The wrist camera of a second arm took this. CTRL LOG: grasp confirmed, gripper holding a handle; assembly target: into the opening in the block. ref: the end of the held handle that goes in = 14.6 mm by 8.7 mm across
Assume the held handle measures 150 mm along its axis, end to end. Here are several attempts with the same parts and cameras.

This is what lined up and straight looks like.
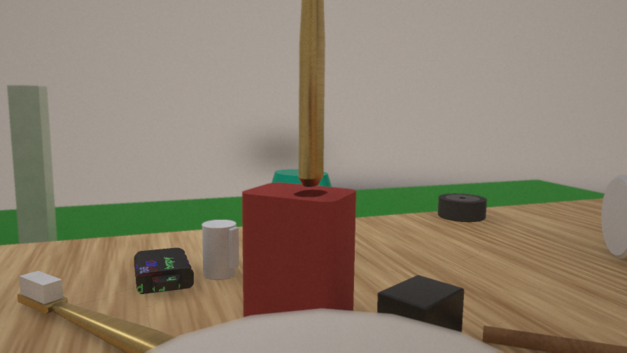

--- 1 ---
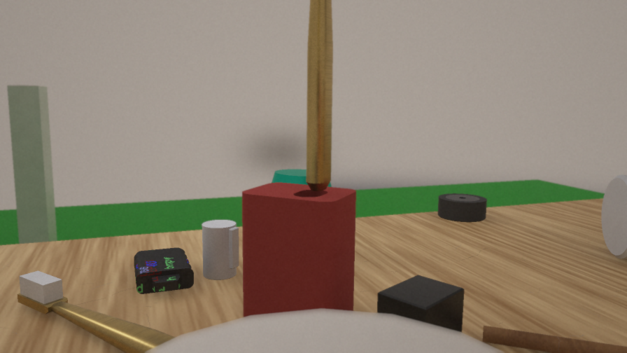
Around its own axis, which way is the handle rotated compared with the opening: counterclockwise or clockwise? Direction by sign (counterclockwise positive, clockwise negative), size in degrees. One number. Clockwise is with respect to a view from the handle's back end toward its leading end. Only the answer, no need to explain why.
0
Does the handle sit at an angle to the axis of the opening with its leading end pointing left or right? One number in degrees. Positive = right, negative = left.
0
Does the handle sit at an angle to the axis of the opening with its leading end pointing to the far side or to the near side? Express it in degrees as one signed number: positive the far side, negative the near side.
0
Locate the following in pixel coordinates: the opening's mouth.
(310, 193)
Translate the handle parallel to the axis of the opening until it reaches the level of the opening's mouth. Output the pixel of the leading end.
(318, 193)

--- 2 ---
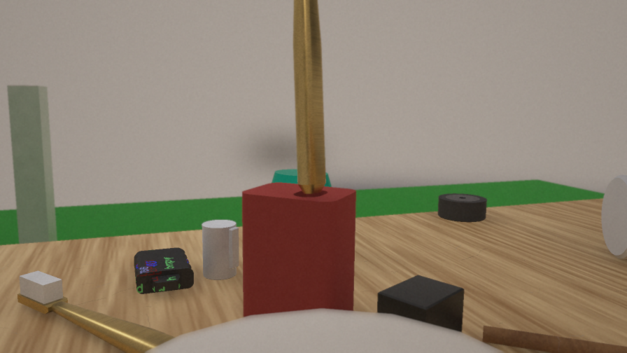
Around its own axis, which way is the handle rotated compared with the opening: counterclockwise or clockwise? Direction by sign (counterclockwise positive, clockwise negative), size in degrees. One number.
-9
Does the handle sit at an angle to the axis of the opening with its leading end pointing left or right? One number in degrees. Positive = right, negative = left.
+2
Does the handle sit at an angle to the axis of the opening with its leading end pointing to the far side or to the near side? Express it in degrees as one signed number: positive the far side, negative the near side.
-6
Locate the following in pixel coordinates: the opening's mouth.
(310, 193)
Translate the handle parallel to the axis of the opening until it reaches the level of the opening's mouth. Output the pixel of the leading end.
(312, 198)

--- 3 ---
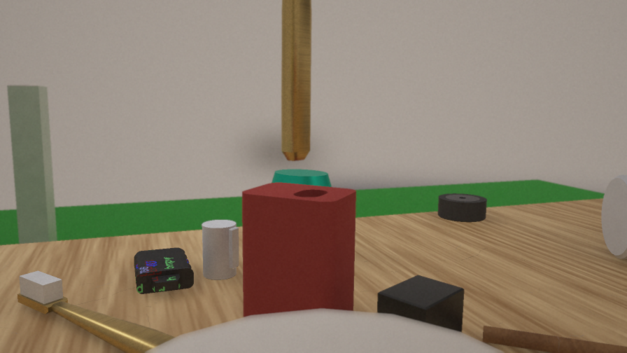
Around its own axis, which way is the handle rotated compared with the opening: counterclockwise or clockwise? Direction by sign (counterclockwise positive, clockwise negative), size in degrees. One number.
-13
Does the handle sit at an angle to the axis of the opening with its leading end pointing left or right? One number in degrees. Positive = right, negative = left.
0
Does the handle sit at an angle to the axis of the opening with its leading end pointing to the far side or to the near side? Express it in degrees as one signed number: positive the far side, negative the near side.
0
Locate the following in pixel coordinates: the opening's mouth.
(310, 193)
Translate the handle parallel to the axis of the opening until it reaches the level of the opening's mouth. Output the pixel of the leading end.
(295, 195)

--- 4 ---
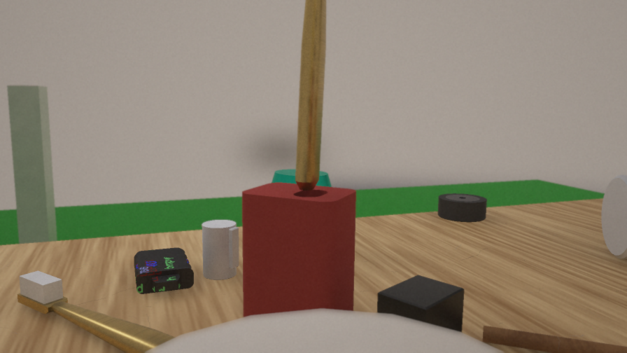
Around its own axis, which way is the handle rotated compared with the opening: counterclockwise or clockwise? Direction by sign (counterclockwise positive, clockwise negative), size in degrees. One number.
+6
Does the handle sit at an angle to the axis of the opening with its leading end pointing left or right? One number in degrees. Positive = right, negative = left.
-2
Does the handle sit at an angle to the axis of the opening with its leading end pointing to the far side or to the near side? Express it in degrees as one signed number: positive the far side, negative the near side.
-1
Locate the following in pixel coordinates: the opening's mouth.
(310, 193)
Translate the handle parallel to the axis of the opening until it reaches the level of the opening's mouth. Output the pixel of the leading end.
(306, 194)

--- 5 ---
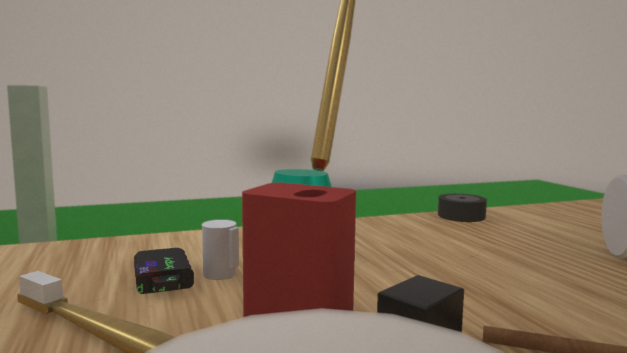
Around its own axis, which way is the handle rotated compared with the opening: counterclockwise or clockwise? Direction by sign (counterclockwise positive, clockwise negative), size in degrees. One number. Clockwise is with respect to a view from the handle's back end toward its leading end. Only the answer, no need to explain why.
+24
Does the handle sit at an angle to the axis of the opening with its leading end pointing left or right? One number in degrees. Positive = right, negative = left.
-9
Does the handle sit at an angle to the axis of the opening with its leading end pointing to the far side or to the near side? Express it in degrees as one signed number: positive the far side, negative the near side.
-16
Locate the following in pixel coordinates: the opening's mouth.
(310, 193)
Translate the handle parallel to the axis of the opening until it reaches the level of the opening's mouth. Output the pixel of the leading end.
(318, 190)
